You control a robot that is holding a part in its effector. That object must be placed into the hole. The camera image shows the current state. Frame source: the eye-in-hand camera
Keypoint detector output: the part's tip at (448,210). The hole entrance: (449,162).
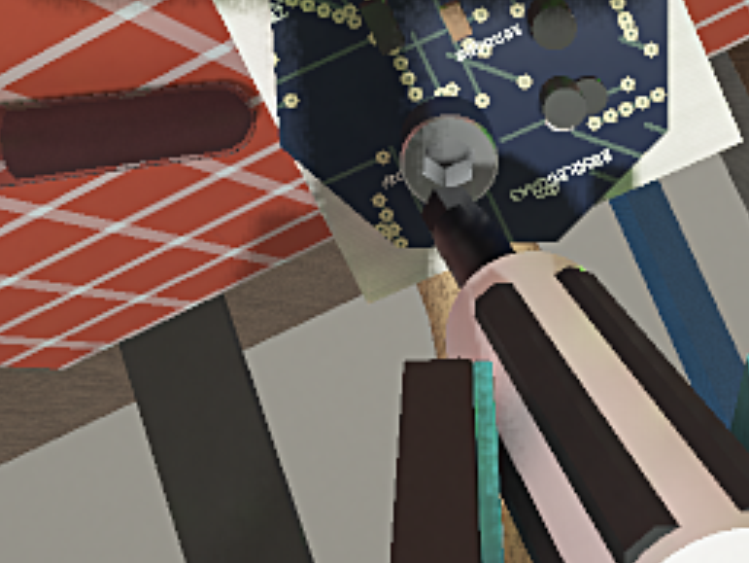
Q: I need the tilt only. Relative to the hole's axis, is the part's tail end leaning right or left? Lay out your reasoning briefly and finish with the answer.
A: Leading end at (448,210)
50 mm back along its center line: (546,359)
If it were straight, that would be at (466,394)
The difference has a component of 83.0 px right
At about 10.51 px/mm, that's 83.0 / 10.51 = 7.9 mm
Its tail end leans asin(7.9 / 50) = 9° that way, so its leading end points left
So: Right
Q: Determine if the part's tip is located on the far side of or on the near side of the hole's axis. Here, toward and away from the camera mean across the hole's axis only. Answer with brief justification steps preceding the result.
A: Leading end at (448,210), hole at (449,162)
Gap along the axis ≈ 12.1 mm
Pushed straight in, it lands at (445,179)
Its miss has a component of 16.7 px to the far side
Scale that way ≈ 6.95 px/mm
Offset = 16.7 / 6.95 = 2.4 mm
So: Far side
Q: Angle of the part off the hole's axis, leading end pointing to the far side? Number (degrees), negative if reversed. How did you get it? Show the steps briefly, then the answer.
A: Leading end at (448,210)
50 mm back along its center line: (546,359)
If it were straight, that would be at (466,394)
The difference has a component of 23.2 px to the near side
At about 9.62 px/mm, that's 23.2 / 9.62 = 2.4 mm
Its tail end leans asin(2.4 / 50) = 3° that way, so its leading end points to the far side
So: 3
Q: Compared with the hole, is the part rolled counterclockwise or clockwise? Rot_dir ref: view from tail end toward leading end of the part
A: Clockwise
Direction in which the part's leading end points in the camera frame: [-0.16, -0.18, 0.97]
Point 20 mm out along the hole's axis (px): (454,214)
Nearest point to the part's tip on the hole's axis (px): (452,192)
